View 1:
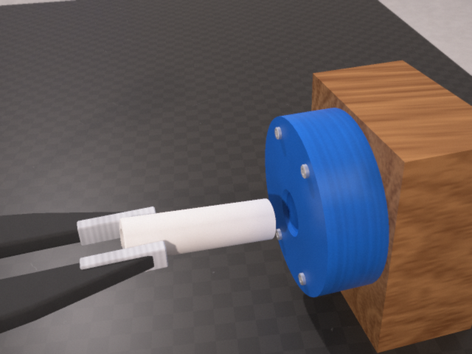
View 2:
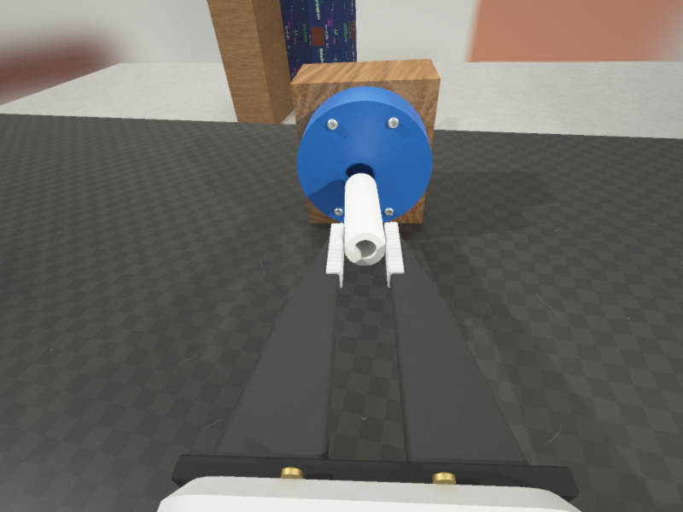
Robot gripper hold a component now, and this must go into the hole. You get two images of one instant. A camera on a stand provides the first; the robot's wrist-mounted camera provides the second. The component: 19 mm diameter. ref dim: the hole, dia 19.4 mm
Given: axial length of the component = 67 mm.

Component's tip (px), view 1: [268, 218]
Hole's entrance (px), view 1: [289, 213]
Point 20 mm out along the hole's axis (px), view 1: [249, 221]
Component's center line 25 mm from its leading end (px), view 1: [216, 226]
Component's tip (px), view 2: [360, 188]
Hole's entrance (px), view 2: [359, 179]
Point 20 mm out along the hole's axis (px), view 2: [358, 196]
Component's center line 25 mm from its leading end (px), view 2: [362, 207]
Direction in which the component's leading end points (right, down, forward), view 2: [0.02, -0.58, 0.81]
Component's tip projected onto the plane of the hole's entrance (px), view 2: [361, 179]
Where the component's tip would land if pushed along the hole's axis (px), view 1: [290, 214]
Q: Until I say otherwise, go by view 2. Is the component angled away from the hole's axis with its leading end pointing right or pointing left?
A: Left
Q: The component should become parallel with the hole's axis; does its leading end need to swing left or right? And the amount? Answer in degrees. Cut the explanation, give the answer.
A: Right, 3.3 deg
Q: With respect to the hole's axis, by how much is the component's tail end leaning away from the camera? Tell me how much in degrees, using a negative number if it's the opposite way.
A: -6.8
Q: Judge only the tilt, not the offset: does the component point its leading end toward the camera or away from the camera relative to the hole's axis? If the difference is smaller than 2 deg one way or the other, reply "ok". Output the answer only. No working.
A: Away
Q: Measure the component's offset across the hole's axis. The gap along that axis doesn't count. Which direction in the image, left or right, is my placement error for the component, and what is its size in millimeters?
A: Right, 1.3 mm
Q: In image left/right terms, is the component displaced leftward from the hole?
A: No
